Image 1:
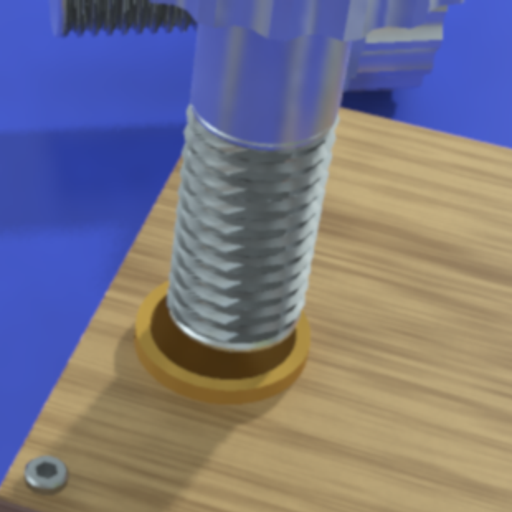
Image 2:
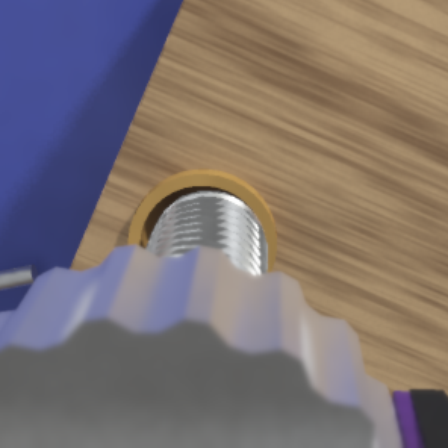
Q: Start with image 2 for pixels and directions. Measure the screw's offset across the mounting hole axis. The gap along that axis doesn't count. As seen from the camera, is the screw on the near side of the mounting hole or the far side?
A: near
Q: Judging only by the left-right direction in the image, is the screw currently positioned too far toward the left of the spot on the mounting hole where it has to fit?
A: No
